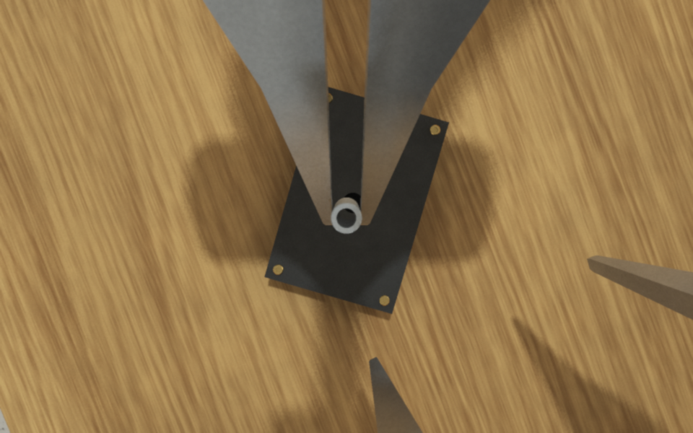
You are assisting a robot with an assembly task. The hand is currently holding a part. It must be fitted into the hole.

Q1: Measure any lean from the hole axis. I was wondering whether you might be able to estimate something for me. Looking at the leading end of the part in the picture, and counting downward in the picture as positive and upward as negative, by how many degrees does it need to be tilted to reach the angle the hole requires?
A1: +2°
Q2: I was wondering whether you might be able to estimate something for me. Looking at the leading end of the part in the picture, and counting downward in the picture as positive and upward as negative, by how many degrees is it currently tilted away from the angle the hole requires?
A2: -2°
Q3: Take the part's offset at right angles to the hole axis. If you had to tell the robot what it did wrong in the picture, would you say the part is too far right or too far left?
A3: I'd say it's too far left.
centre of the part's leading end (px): (346, 210)
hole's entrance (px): (352, 202)
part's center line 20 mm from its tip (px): (346, 215)
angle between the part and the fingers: 37°
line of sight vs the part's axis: 4°
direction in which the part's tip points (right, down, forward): [0.00, -0.07, 1.00]
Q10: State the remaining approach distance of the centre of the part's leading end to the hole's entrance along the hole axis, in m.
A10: Hard to tell from nearly end-on: about 0.082 to 0.109 m. A look from the side would settle it.
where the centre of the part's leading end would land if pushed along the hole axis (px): (346, 203)
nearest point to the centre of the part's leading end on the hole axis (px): (356, 209)
